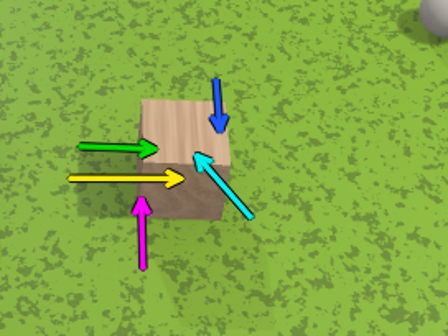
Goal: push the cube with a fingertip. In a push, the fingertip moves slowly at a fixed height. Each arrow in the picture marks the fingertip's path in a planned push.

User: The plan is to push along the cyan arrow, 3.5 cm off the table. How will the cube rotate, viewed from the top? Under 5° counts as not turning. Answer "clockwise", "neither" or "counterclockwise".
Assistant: counterclockwise
